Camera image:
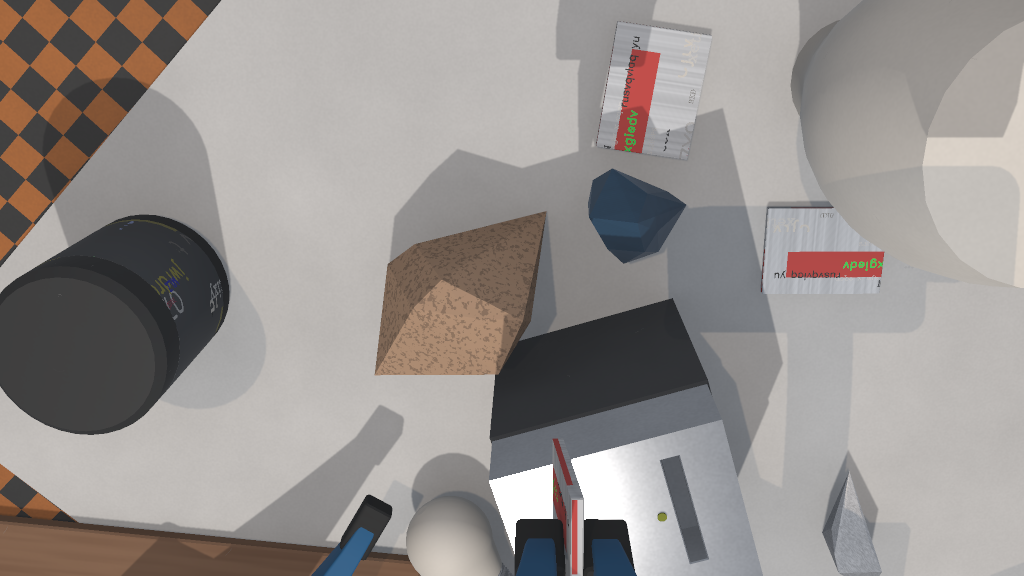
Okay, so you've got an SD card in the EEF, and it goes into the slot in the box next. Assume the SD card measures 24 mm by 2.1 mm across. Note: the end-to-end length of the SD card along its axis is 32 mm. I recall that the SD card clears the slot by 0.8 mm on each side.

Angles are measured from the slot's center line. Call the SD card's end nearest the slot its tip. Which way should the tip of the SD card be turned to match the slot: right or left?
Right

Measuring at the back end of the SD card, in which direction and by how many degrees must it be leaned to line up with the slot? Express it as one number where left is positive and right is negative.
+6°

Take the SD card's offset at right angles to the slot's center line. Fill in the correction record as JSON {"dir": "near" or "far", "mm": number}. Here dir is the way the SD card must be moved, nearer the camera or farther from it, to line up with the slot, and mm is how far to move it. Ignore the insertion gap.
{"dir": "far", "mm": 14.8}

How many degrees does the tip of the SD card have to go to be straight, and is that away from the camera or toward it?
9°, toward the camera

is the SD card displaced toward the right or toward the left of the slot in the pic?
toward the left

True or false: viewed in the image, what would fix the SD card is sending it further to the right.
True

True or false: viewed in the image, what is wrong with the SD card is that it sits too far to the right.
False

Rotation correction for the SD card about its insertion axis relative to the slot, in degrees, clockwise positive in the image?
-17

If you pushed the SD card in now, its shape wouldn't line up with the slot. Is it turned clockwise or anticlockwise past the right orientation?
It's turned clockwise past it.
